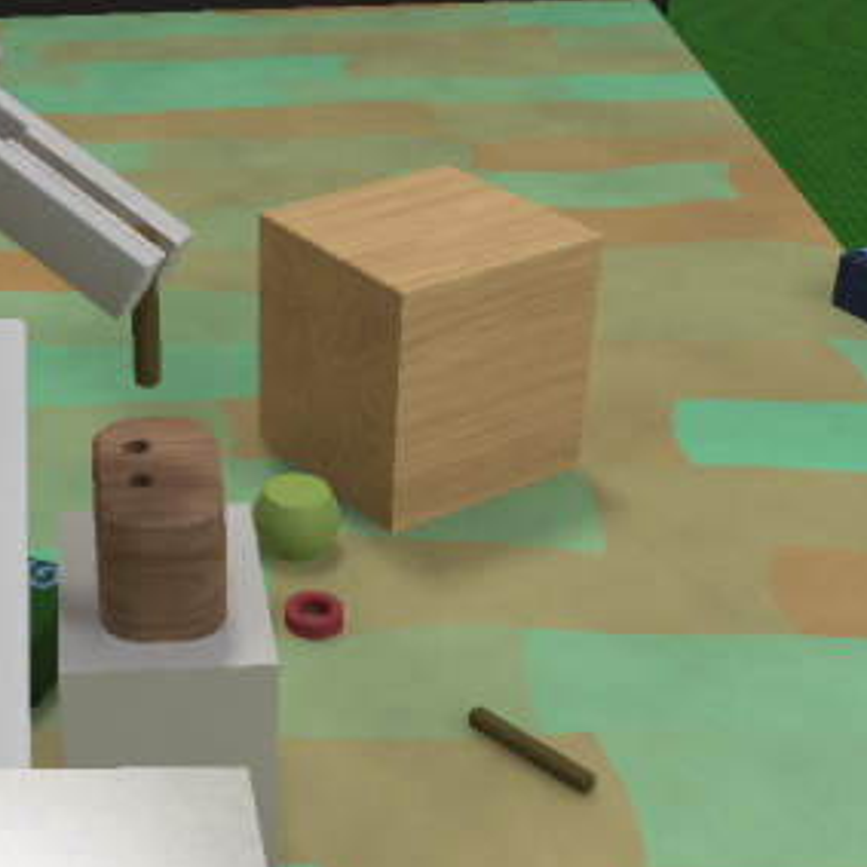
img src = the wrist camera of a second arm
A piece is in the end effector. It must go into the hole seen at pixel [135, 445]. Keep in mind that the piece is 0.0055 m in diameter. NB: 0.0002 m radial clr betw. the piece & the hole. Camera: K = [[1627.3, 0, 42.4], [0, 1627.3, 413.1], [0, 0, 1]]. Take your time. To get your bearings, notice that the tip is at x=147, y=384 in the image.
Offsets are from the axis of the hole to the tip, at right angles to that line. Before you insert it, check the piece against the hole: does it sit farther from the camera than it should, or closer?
Closer
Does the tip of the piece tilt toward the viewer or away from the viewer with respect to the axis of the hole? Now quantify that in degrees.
3° toward
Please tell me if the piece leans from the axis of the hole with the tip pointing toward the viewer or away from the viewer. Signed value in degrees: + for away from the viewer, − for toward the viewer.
-3
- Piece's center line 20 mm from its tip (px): x=144, y=294
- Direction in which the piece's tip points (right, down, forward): [0.06, 0.90, 0.43]
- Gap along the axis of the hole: 16 mm
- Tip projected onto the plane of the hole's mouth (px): x=150, y=453
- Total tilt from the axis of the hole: 3°
